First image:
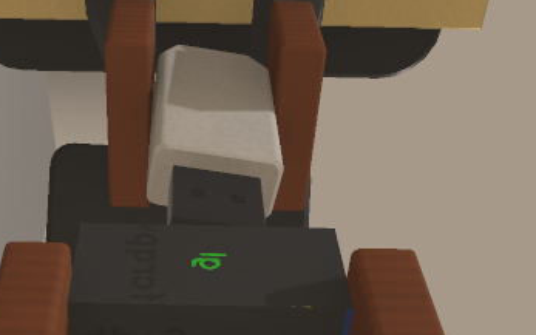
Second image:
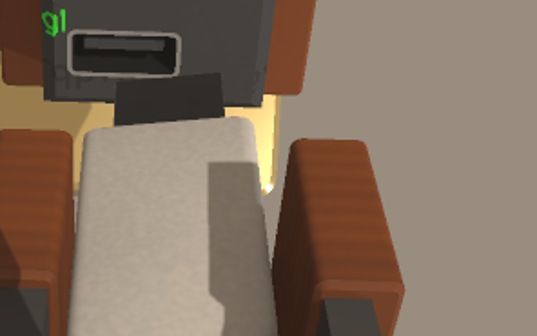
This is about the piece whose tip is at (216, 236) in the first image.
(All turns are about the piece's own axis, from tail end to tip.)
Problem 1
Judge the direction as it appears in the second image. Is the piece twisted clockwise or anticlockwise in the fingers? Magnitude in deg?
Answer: anticlockwise, 8 deg

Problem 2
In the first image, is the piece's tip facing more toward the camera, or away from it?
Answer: toward

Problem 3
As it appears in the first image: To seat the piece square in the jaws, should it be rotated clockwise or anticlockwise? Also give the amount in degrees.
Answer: anticlockwise, 8 deg

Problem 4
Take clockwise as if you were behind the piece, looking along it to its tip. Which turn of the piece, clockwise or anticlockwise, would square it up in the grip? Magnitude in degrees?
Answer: clockwise, 8 deg

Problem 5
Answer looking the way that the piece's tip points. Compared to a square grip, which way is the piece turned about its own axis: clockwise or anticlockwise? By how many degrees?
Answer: anticlockwise, 8 deg
